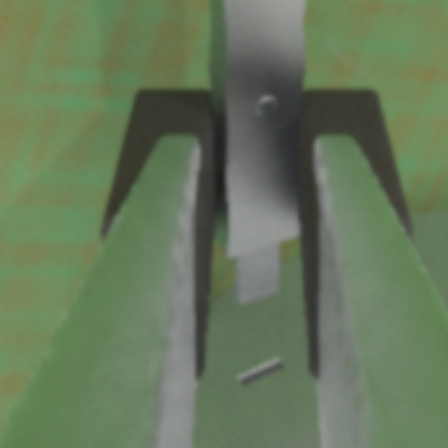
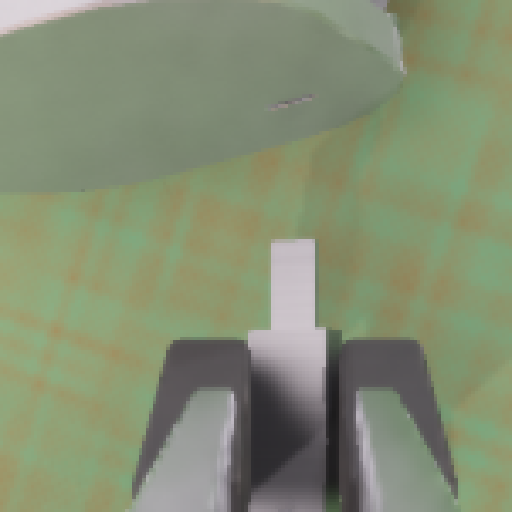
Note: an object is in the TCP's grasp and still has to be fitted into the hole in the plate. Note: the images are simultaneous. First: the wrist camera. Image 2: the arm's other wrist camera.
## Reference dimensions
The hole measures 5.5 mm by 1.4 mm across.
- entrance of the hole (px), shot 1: (261, 372)
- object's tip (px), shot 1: (257, 295)
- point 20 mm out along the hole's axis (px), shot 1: (233, 263)
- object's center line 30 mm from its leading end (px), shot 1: (257, 91)
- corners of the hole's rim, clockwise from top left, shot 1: (239, 377), (278, 359), (283, 367), (243, 385)
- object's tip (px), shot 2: (294, 240)
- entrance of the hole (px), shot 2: (289, 102)
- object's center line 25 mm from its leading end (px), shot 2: (294, 476)
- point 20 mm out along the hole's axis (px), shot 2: (320, 282)
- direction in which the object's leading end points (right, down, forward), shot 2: [0.00, -1.00, 0.06]
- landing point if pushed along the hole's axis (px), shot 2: (271, 102)
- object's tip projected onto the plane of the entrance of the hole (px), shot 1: (277, 378)
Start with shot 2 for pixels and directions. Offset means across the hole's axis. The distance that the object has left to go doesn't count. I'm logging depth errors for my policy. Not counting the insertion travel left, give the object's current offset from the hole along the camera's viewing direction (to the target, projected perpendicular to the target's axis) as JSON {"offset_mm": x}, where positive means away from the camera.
{"offset_mm": -1.3}
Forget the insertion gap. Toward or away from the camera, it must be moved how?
Away from the camera
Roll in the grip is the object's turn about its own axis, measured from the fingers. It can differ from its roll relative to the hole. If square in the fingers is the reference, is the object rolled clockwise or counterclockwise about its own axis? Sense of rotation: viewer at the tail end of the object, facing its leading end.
counterclockwise
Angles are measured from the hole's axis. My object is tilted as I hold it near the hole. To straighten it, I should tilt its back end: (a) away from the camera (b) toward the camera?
b
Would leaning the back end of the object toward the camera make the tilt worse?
No
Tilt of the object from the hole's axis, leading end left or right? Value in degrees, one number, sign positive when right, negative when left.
9
